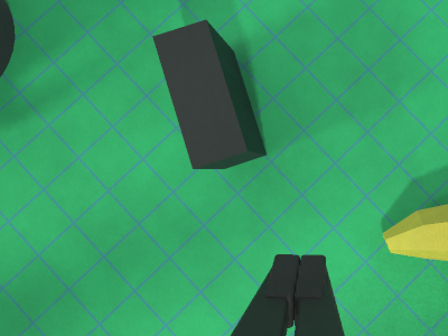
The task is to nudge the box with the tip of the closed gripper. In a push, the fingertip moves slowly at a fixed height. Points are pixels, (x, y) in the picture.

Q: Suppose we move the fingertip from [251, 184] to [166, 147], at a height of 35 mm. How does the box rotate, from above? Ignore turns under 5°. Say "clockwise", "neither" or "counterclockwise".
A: clockwise
